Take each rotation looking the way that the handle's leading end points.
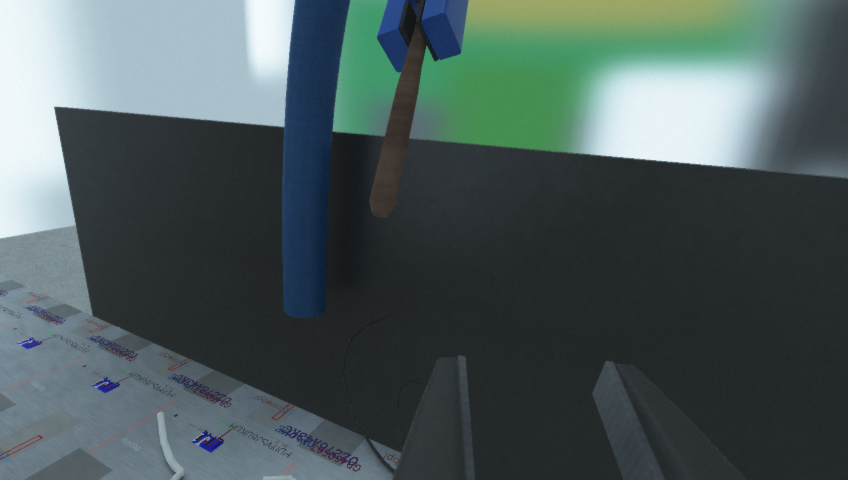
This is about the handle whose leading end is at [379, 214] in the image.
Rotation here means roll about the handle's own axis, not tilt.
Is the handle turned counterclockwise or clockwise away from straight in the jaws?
counterclockwise
